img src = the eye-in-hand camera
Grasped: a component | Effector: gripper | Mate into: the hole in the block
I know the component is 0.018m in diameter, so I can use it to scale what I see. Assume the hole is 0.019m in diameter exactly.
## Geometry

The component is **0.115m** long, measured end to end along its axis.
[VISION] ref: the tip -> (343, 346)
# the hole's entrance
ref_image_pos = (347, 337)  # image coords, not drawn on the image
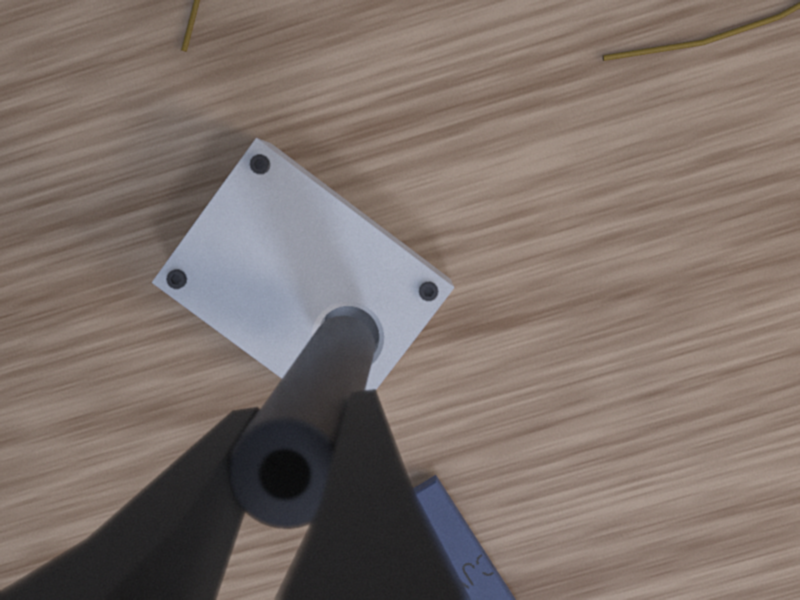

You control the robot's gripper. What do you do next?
It's lined up and straight, so guide it straight in.
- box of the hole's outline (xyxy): [316, 306, 379, 368]
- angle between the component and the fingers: 4 degrees
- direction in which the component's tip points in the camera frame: [0.02, -0.12, 0.99]
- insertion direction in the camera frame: [0.01, -0.12, 0.99]
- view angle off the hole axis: 10 degrees
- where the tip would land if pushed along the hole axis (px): (347, 337)
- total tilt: 0 degrees
